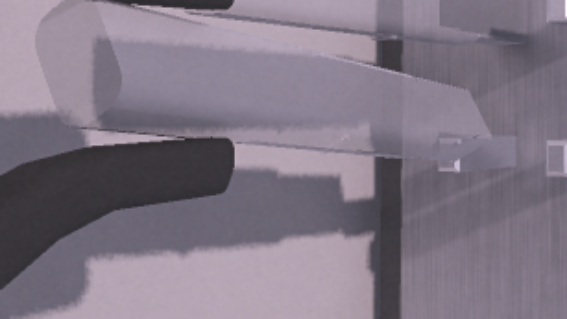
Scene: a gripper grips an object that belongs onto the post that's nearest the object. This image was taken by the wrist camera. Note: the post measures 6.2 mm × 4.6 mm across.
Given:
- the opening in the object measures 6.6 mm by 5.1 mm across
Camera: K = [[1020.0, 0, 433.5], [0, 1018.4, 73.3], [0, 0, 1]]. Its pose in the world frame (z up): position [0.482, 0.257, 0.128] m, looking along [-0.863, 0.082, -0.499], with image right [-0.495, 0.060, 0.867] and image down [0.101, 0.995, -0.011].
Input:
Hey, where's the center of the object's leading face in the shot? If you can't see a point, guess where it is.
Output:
(460, 125)
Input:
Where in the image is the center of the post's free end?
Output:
(447, 155)
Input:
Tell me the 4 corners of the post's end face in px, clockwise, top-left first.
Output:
(440, 142), (454, 143), (454, 167), (440, 167)
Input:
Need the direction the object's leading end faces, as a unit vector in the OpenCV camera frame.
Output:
[0.44, 0.12, 0.89]
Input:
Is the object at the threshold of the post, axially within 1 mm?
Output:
No
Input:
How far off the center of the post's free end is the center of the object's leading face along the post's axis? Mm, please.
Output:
4 mm
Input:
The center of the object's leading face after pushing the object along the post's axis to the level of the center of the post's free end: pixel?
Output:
(470, 125)
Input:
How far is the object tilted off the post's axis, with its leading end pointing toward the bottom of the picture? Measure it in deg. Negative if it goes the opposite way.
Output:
+5
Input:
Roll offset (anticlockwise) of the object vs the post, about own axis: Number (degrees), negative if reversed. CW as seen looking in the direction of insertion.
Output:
+30
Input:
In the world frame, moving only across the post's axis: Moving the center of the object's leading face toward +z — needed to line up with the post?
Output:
No
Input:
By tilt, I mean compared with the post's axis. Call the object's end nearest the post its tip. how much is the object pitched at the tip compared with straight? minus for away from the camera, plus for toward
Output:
-4°
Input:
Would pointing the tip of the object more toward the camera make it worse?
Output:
No
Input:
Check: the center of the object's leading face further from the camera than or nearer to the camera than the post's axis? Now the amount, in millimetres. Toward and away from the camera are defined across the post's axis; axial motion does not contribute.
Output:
Nearer, 5 mm
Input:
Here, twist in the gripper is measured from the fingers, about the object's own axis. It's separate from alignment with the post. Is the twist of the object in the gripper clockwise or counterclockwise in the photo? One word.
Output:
counterclockwise
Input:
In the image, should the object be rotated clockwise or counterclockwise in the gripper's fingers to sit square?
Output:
clockwise
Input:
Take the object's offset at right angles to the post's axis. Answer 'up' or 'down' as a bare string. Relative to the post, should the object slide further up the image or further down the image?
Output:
down
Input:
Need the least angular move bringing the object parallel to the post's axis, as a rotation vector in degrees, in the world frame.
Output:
[0, 3, 5]
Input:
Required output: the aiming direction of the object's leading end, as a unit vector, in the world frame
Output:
[-0.97, 0.22, -0.06]
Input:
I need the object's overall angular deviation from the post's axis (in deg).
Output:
6°
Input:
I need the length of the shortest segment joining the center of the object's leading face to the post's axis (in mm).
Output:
7 mm
